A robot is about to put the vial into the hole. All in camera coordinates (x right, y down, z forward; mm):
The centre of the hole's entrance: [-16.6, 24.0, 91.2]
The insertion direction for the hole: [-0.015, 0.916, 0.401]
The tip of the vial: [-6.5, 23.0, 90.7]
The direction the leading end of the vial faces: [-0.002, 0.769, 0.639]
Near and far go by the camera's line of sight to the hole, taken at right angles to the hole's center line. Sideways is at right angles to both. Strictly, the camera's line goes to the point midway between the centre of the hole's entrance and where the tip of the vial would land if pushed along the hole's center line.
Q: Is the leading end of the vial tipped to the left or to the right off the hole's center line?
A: right

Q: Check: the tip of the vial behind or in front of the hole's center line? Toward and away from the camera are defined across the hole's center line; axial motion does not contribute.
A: in front

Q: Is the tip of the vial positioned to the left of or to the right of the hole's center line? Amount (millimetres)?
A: 10.0 mm right

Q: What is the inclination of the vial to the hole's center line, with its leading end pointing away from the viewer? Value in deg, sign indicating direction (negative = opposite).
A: 15.9
